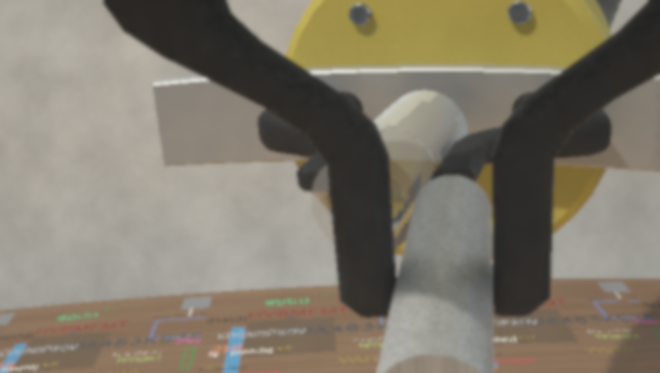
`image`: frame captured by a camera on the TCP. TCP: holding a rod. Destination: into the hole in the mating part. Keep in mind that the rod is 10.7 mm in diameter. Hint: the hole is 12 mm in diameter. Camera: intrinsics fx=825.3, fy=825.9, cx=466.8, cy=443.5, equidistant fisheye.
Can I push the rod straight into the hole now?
No. Swing the rod's rear end 8° left, pivoting on its tip. Move the rod 0.0147 m left and 0.0020 m down in the image. Then push it straight in.
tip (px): (452, 211)
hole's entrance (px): (364, 204)
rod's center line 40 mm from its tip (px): (437, 354)
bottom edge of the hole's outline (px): (366, 240)
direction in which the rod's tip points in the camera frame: [0.02, -0.59, 0.81]
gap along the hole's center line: 0.0074 m
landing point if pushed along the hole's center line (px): (461, 195)
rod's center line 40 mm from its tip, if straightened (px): (379, 351)
